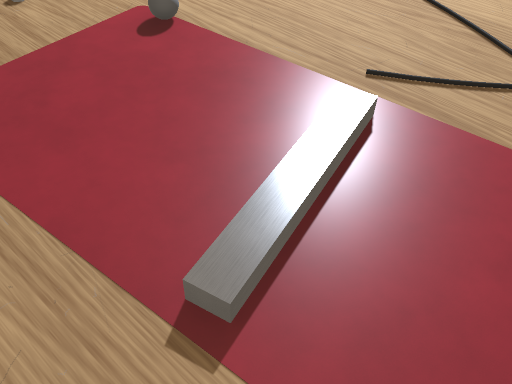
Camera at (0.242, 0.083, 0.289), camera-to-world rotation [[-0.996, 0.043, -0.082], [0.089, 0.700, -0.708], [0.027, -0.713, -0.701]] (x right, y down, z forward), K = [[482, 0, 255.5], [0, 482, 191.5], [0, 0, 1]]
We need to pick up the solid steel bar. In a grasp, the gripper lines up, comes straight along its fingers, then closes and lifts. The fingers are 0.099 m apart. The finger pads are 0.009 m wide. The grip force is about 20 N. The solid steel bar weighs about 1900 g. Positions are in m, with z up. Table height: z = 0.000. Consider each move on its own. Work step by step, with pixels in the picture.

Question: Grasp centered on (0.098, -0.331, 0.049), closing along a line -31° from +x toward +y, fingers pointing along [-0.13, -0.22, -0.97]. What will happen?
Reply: Open fingertips: (310, 53) and (408, 77)
Their height above the table: 0.049 m
Way in: clear.
Between the pads: nothing. They close 0.094 m to the side of it.
Answer: The fingers miss it, and close on air.

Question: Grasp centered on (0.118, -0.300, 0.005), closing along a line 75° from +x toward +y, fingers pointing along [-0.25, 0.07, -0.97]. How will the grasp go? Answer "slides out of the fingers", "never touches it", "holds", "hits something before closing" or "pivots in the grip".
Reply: Open fingertips: (335, 152) and (340, 94)
Their height above the table: 0.005 m
Way in: a finger hits the solid steel bar at (327, 137).
Answer: hits something before closing
